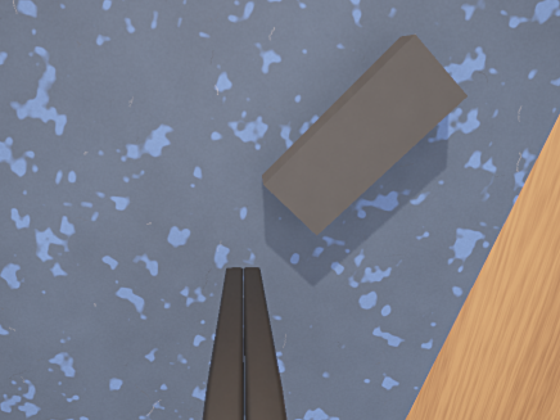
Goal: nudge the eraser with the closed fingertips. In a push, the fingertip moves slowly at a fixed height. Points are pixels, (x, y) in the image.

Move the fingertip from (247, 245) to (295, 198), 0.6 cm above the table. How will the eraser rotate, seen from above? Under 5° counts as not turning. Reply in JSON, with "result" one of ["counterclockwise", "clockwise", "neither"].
{"result": "neither"}
